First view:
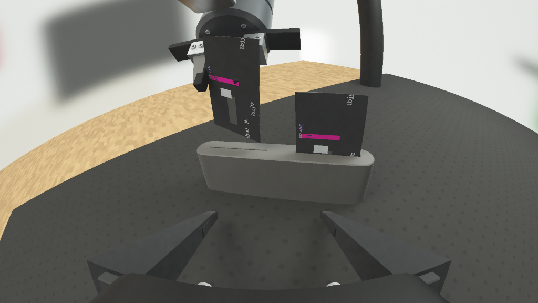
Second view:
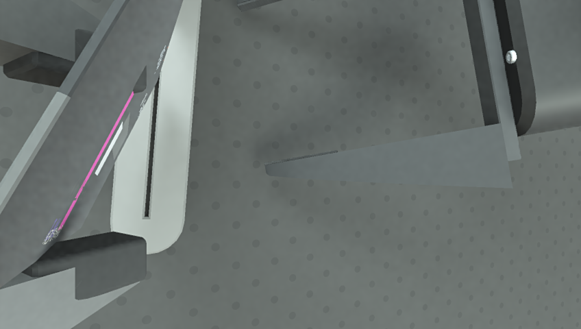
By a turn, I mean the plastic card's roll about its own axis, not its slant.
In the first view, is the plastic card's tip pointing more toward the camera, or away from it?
away

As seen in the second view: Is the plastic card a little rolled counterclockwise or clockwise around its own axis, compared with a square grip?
clockwise

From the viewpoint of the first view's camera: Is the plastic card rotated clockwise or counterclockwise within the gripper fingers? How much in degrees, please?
clockwise, 24°

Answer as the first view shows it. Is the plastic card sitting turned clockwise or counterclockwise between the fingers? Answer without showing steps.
clockwise
